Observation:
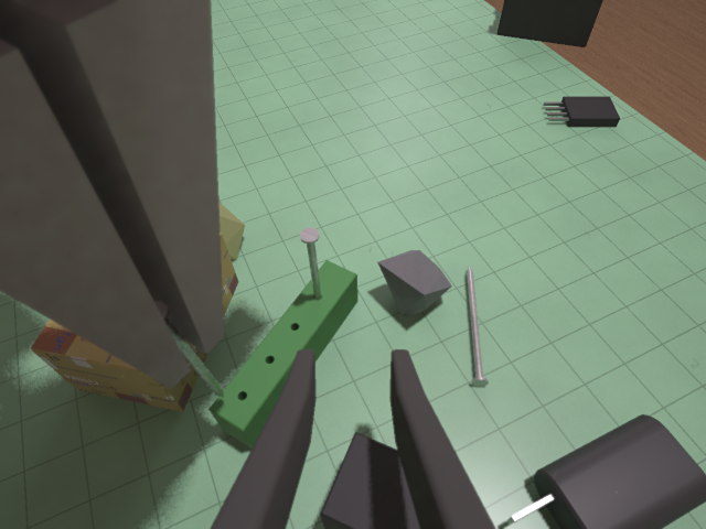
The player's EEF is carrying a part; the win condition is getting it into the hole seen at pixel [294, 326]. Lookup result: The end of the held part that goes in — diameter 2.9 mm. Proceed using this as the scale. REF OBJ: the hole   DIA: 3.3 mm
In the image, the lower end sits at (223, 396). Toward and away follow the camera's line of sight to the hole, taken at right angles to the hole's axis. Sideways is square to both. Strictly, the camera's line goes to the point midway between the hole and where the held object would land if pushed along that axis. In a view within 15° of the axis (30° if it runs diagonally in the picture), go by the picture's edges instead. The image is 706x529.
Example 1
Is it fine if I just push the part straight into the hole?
Not yet. Tilt the part's upper end 4° to the right, pivoting on its lower end. Shift the part 31.5 mm to the right and 17.6 mm further from the camera. Then push it straight in.
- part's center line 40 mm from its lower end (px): (180, 343)
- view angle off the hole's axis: 31°
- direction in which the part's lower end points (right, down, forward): [0.08, 0.58, 0.81]
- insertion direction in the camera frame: [0.02, 0.61, 0.80]
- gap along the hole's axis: 4.3 mm
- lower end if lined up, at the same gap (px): (293, 320)
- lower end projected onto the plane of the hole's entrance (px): (226, 401)
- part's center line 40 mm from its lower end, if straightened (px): (189, 338)
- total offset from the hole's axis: 36.1 mm
